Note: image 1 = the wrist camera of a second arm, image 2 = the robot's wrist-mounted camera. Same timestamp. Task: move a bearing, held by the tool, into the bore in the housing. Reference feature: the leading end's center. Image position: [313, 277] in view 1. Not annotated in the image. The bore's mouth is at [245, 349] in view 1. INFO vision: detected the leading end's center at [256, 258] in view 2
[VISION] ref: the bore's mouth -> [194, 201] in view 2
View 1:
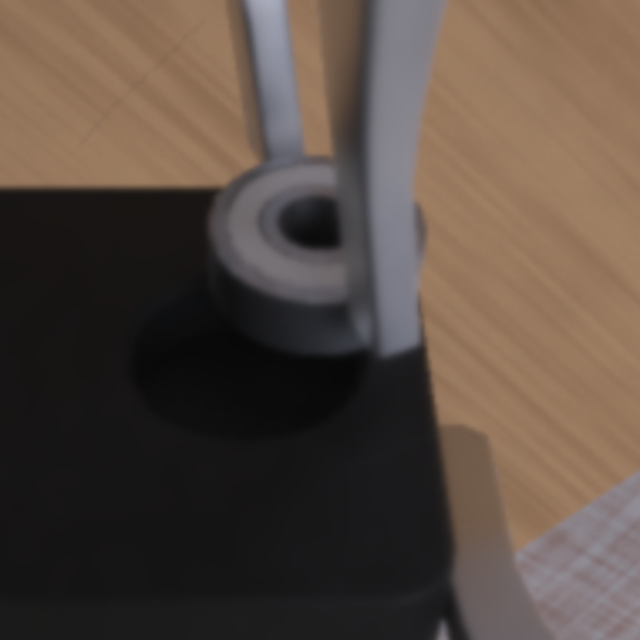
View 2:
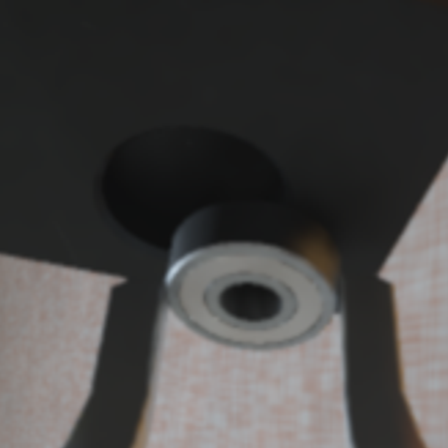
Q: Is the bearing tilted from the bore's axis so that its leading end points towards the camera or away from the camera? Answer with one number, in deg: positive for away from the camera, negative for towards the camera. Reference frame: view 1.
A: +4
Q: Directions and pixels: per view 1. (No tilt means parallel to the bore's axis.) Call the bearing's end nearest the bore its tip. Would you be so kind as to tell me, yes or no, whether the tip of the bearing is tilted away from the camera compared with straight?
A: Yes
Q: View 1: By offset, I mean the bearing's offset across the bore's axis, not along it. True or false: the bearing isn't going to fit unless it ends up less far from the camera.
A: True
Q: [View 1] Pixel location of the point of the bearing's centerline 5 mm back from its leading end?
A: [317, 235]
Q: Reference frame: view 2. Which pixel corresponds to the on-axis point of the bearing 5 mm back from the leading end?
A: [252, 292]
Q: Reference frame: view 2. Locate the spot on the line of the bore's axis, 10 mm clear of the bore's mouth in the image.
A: [188, 272]
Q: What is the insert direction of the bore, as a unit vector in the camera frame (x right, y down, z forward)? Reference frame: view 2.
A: [-0.01, -0.80, 0.60]
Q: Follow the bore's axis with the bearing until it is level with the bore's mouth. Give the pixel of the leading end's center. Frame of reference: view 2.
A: [256, 253]
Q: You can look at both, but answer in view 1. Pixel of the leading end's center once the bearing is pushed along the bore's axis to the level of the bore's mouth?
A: [312, 283]
